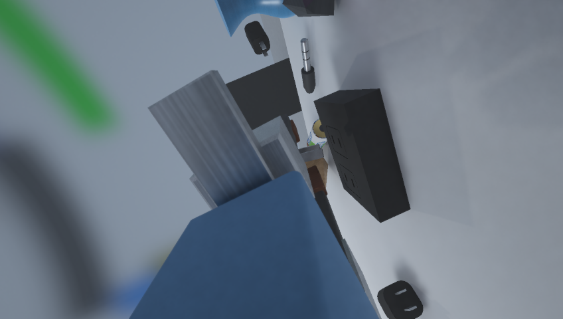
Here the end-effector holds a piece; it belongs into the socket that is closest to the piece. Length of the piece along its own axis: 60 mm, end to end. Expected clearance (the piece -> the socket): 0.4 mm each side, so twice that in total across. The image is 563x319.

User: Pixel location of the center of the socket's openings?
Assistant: (336, 141)
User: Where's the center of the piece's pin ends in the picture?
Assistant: (321, 150)
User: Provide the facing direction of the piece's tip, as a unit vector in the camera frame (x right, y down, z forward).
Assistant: [0.97, -0.24, -0.07]
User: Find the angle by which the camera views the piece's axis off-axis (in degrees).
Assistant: 84.3
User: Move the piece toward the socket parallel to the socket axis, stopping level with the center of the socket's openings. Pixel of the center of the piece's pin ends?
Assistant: (339, 142)
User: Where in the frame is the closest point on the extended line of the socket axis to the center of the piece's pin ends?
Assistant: (319, 148)
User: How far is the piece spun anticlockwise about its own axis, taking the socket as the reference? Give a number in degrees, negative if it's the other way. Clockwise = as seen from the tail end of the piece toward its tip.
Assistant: 0.9
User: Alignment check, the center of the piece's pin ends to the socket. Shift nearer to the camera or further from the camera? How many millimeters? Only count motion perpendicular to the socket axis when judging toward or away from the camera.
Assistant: Hard to tell from this view: somewhere between 2.0 mm nearer and 9.0 mm further. A closer look or another angle would help.
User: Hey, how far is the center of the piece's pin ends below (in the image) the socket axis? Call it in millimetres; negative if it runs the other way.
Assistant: 1.6
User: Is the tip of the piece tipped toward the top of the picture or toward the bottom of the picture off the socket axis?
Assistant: Down
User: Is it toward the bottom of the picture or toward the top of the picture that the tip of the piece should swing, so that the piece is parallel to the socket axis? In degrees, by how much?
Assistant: 9.7° up
